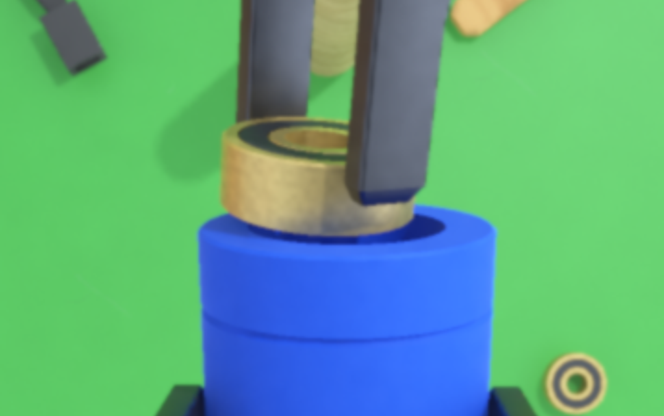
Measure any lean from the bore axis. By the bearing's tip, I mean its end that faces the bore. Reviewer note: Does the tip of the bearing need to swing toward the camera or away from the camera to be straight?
The tip needs to swing 7° toward the camera.
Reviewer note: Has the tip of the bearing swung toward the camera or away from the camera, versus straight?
The tip has swung 7° away from the camera.
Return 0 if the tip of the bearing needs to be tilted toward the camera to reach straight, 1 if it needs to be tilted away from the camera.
0
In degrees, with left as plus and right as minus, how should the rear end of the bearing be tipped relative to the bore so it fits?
+5°
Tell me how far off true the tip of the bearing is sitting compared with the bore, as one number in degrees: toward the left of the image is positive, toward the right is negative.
5°
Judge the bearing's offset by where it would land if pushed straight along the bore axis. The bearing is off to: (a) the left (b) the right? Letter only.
a
